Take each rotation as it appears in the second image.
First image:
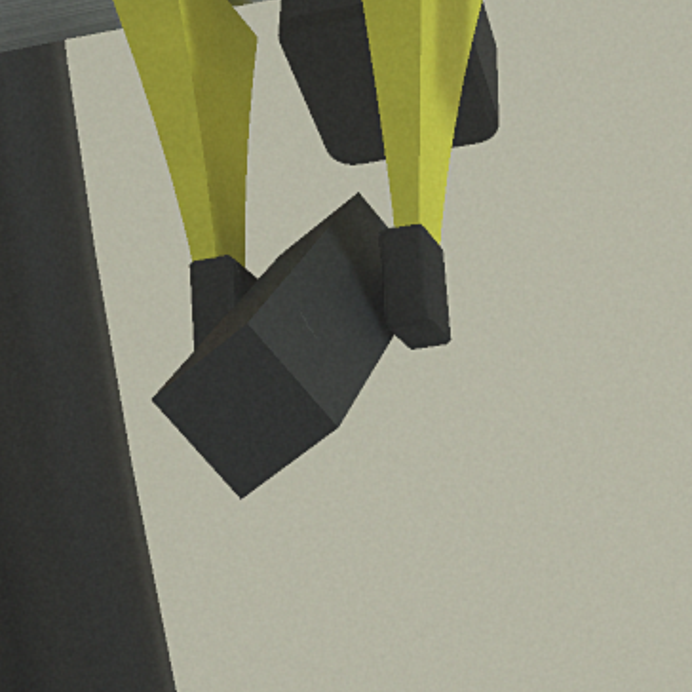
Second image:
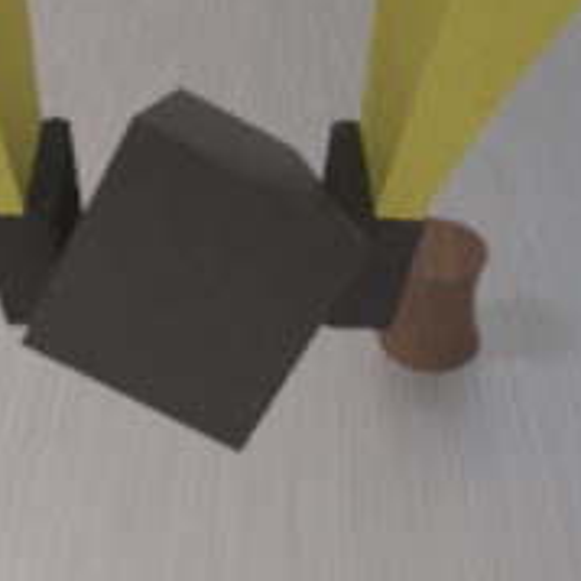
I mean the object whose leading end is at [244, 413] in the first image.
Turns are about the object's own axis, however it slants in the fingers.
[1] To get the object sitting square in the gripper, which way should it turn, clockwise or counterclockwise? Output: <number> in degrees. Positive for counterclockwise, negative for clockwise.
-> 28

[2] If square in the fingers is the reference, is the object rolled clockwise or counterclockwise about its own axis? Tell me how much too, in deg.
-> 28 deg clockwise
